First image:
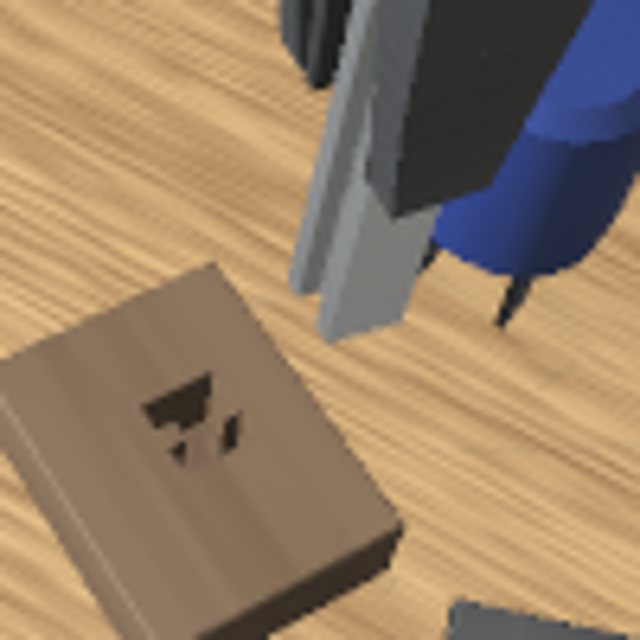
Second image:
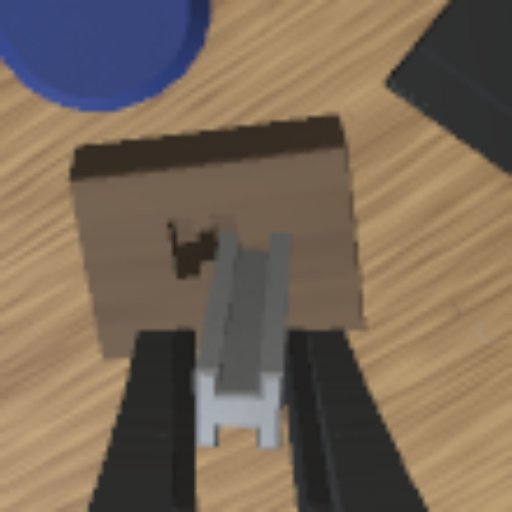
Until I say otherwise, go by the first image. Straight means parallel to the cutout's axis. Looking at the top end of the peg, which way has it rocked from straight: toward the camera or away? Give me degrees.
Away from the camera, 7.2°

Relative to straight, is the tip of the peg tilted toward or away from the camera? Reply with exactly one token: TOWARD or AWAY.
TOWARD

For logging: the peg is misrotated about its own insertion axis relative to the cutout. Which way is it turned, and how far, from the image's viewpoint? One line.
clockwise 7.7 degrees

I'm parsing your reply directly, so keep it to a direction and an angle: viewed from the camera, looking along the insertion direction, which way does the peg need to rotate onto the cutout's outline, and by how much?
counterclockwise 7.7°

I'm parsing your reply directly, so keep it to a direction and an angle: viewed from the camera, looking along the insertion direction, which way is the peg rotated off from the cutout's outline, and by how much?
clockwise 7.7°

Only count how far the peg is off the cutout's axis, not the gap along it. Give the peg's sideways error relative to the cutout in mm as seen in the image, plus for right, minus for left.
+12.4 mm

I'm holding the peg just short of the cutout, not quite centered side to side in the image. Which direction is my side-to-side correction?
Leftward.

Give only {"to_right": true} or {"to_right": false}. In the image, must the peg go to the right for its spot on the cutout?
{"to_right": false}
